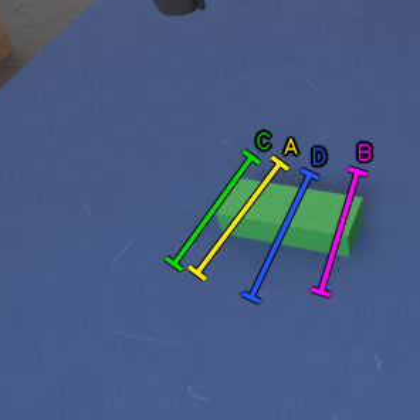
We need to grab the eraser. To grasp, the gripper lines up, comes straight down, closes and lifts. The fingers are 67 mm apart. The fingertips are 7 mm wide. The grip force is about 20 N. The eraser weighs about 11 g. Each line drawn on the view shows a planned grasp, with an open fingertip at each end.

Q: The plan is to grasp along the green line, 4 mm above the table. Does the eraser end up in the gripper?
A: No
